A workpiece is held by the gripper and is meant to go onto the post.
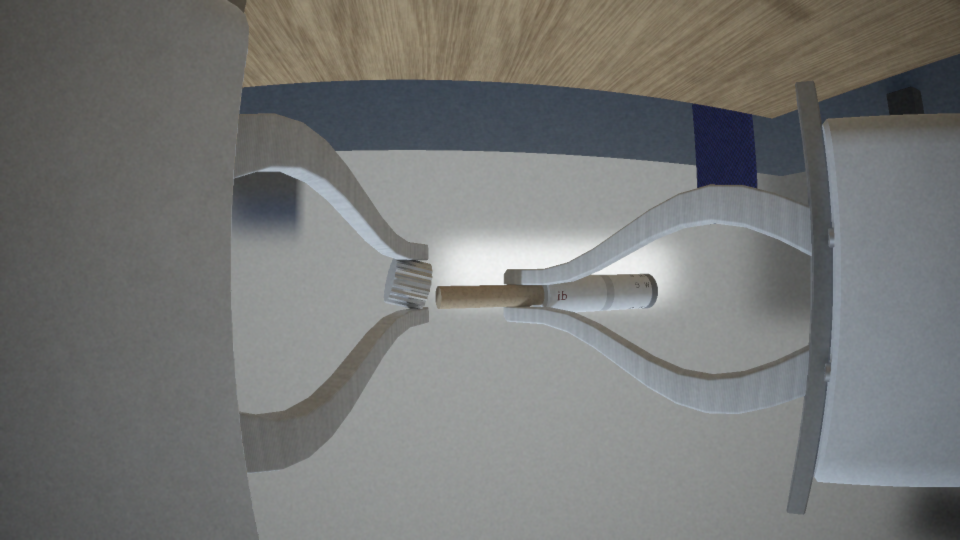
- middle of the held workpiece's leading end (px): (424, 287)
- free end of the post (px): (438, 297)
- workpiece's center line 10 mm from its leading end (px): (398, 281)
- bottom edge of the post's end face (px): (438, 309)
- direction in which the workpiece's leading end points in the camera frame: [0.91, 0.23, 0.34]
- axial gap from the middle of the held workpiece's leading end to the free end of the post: 3.0 mm
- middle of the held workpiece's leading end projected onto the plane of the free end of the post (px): (432, 286)
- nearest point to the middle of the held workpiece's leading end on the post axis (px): (429, 297)

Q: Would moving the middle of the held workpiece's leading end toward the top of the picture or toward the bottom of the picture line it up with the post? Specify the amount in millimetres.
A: 3.9 mm down

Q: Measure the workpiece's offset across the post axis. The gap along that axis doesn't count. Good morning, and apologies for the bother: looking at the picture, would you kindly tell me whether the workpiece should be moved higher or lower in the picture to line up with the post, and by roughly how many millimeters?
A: Lower, by 3.9 mm

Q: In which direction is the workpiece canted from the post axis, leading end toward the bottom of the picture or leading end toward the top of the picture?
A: down

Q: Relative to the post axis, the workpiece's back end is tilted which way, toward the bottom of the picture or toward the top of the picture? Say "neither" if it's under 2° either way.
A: up

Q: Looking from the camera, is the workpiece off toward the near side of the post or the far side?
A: Far side

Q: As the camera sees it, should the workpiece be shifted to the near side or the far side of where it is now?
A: the near side

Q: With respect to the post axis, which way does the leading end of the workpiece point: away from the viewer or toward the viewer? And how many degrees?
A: 1° away
